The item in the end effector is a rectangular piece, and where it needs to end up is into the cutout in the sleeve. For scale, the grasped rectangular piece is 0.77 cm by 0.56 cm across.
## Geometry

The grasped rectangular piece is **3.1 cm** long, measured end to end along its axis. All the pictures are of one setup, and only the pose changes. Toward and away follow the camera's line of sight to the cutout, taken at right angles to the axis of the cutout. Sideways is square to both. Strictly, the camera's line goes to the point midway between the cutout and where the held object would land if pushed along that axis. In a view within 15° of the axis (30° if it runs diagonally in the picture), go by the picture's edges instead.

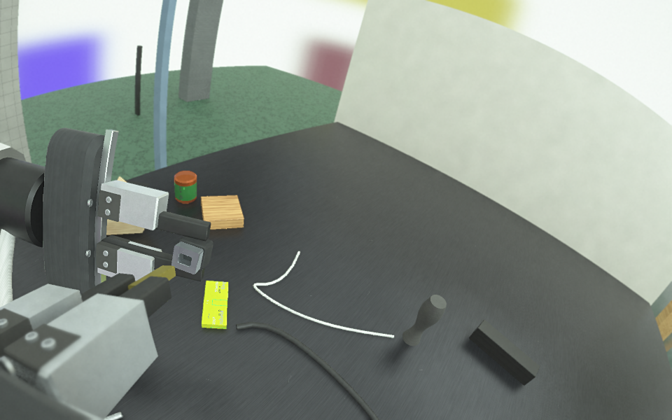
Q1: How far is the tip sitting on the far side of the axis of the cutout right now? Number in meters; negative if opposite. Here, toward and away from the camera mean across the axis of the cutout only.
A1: -0.0013

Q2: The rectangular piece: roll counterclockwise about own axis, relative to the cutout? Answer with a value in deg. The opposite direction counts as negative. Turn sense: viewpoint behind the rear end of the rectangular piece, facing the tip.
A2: 19

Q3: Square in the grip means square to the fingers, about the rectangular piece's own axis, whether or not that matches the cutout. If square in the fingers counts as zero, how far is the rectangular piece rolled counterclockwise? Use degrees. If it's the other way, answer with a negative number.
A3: 0

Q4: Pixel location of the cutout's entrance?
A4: (184, 260)

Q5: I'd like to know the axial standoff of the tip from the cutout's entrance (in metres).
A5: 0.0225 m

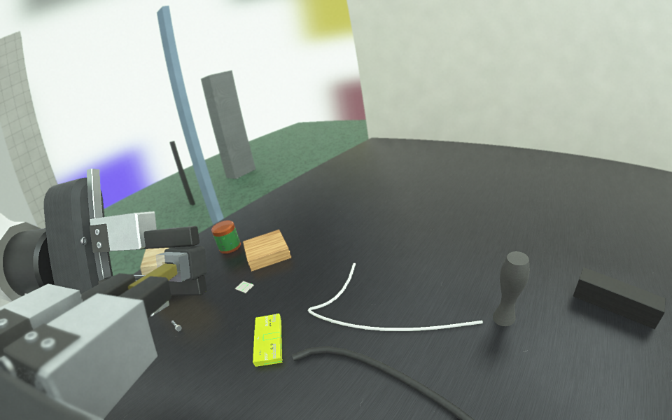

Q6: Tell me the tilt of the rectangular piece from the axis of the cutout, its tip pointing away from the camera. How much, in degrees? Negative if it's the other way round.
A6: 5

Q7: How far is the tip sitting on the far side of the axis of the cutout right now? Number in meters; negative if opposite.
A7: -0.0022

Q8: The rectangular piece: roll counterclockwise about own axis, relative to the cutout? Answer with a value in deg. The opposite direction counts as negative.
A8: -2

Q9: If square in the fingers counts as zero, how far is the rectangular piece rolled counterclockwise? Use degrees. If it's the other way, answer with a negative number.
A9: 0

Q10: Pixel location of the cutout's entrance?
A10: (168, 268)

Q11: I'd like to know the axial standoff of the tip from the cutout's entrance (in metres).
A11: 0.0009 m

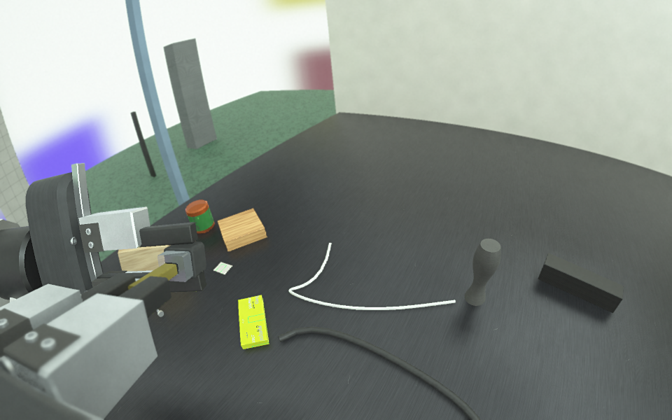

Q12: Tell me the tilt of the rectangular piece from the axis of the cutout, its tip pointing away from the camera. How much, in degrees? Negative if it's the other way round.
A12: 0

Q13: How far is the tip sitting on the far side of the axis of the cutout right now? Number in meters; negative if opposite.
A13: 0.0000

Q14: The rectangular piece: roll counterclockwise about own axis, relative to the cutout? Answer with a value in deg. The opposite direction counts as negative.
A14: 0

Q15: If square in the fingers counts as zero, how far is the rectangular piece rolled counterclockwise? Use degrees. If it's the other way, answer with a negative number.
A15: 0

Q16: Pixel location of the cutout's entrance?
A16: (171, 268)

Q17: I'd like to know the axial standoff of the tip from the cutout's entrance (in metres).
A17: 0.0010 m

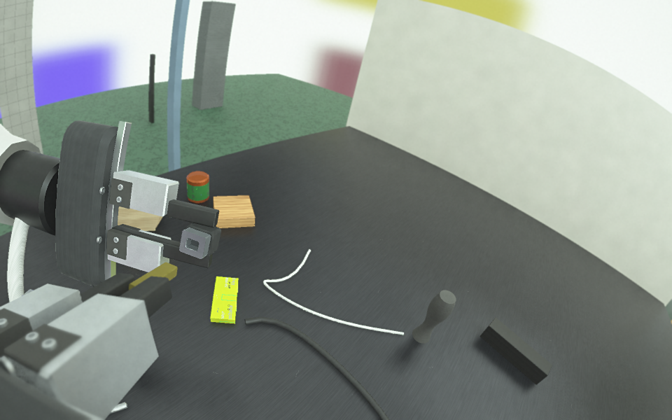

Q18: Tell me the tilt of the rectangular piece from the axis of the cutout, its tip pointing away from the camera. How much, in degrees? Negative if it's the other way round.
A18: -2

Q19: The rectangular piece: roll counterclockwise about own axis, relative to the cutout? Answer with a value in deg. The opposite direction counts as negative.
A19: 0

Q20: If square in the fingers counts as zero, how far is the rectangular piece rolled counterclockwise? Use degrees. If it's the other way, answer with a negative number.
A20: -18

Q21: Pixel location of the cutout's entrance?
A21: (192, 244)

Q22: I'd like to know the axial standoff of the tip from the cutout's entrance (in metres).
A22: 0.0299 m

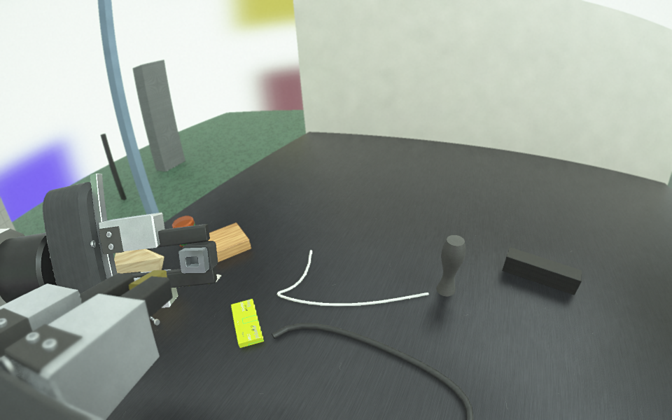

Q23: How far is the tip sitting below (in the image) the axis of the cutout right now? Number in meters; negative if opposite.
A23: 0.0006

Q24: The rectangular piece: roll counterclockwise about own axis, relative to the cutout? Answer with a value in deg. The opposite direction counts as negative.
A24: -1

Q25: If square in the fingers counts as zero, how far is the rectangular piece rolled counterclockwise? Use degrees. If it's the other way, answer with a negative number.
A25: 1

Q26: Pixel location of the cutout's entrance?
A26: (191, 261)

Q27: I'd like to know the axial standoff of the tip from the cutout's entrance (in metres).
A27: 0.0280 m

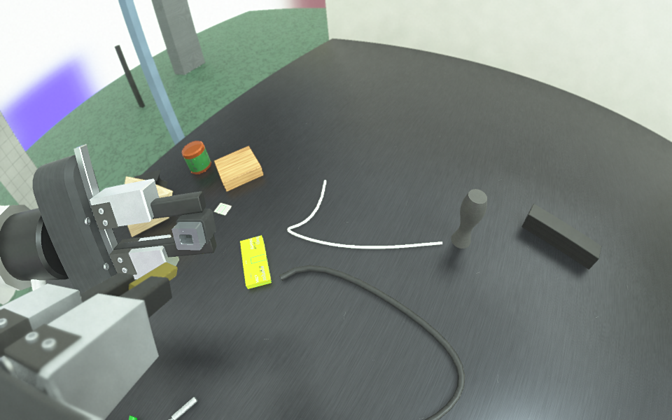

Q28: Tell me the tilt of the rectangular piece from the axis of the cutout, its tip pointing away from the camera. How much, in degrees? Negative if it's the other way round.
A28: 10

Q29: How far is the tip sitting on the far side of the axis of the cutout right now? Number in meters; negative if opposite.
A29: 0.0030

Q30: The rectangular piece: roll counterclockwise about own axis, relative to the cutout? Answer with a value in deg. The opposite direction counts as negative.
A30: -20

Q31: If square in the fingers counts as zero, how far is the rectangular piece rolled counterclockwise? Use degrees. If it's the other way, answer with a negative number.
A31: -20

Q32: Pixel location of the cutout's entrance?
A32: (186, 239)

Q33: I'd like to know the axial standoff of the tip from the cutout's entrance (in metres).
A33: 0.0233 m

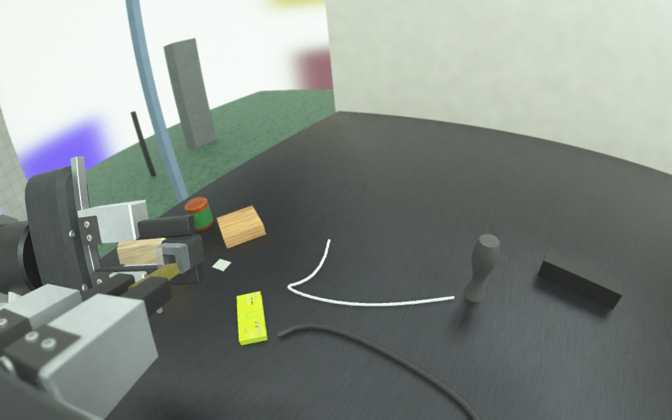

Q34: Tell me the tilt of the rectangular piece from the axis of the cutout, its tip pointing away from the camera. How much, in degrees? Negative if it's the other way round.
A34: -2

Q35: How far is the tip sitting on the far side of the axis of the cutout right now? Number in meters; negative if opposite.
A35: -0.0003

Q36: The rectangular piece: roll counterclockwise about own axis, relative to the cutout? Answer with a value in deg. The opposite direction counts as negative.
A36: 11

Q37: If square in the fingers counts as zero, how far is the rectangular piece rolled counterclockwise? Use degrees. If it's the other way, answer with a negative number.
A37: 11

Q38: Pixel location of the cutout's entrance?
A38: (168, 260)

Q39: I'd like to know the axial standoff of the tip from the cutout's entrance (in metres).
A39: 0.0017 m

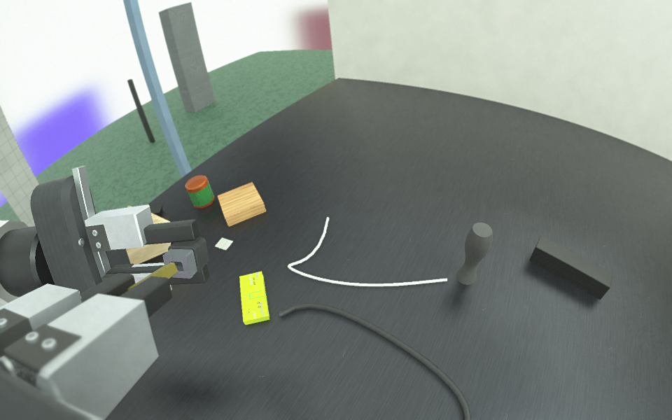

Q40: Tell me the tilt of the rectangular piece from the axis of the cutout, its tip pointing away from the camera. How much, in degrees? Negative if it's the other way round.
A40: 5

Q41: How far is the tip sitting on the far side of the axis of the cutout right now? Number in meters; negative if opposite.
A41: -0.0056

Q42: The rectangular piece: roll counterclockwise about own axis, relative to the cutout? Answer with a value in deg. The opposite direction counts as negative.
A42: 19

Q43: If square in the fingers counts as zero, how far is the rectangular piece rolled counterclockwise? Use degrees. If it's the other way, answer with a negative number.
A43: 19

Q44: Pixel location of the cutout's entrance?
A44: (176, 266)

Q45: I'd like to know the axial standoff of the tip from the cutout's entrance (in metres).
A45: 0.0117 m
